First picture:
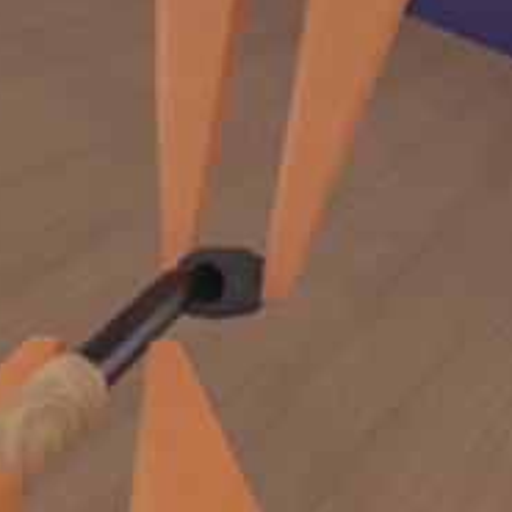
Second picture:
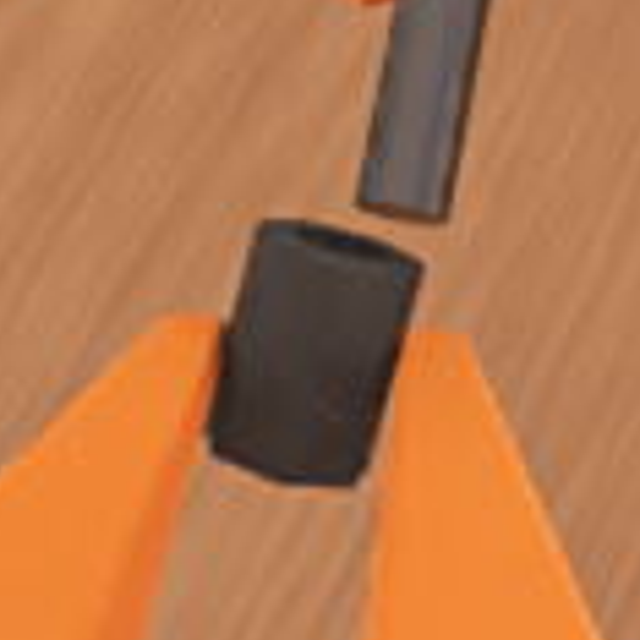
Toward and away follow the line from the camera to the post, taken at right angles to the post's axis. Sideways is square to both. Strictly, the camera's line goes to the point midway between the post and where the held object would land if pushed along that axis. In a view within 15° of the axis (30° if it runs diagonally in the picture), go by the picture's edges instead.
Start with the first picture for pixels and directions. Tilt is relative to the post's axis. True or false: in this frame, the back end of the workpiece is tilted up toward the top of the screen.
False
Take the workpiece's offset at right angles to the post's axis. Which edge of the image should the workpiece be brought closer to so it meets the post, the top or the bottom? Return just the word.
top
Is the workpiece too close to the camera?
Yes.
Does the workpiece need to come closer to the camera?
No.
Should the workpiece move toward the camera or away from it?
away
